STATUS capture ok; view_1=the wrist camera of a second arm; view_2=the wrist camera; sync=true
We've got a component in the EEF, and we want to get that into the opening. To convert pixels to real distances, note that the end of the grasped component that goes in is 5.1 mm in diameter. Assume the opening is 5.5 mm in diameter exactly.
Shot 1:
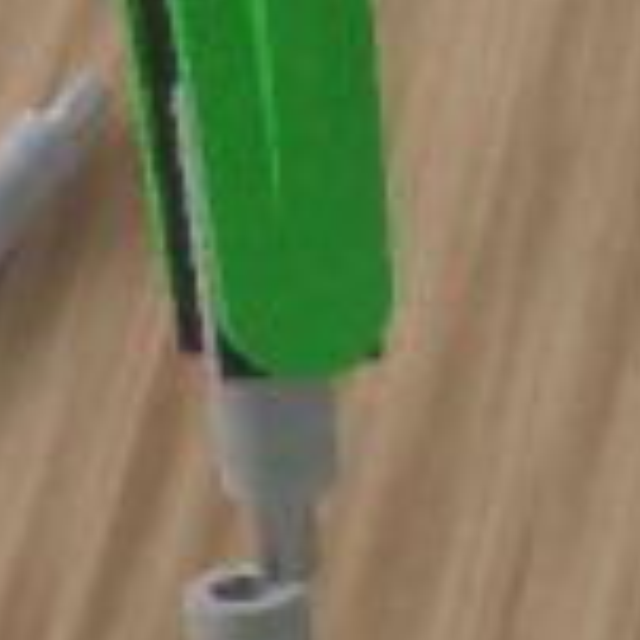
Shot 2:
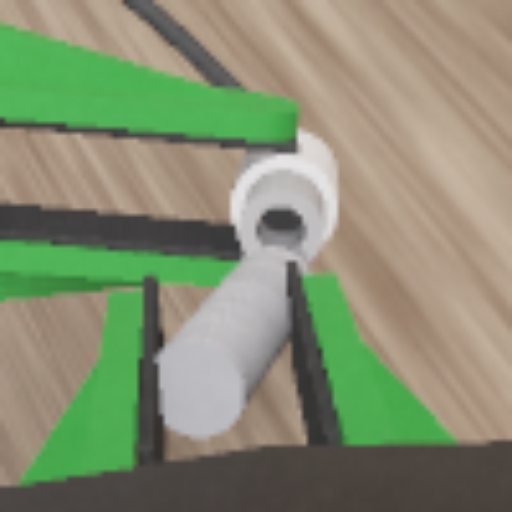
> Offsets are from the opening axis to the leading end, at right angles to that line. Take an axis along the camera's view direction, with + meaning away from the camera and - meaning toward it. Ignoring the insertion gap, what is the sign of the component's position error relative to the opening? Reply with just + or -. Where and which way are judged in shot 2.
+
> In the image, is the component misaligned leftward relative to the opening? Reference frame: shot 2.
No
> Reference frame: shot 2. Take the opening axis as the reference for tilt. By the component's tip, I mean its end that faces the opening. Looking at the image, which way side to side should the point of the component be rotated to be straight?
Left
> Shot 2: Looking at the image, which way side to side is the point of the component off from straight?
Right
